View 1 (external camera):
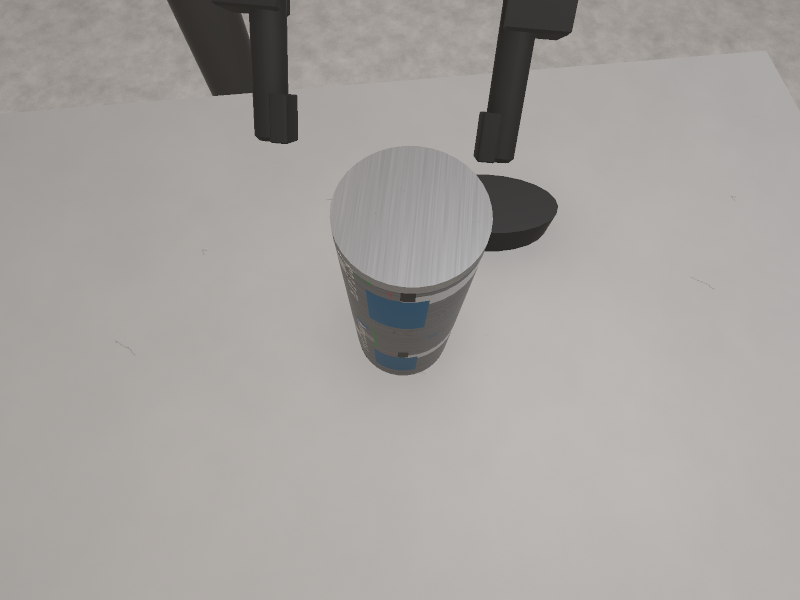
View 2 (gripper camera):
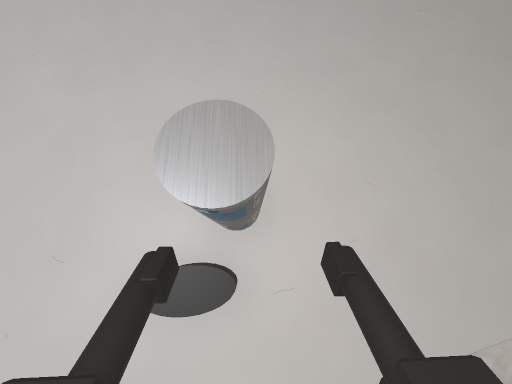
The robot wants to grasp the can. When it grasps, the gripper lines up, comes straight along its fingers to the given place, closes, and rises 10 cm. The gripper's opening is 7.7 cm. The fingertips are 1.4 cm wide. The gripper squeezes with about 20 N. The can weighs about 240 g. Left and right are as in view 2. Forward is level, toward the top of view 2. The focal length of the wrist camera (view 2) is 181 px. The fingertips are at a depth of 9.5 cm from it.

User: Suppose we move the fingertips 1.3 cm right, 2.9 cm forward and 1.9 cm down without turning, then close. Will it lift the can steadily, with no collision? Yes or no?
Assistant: No

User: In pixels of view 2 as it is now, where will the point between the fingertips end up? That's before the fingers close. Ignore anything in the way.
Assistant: (270, 208)

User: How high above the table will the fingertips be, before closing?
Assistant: 8.5 cm
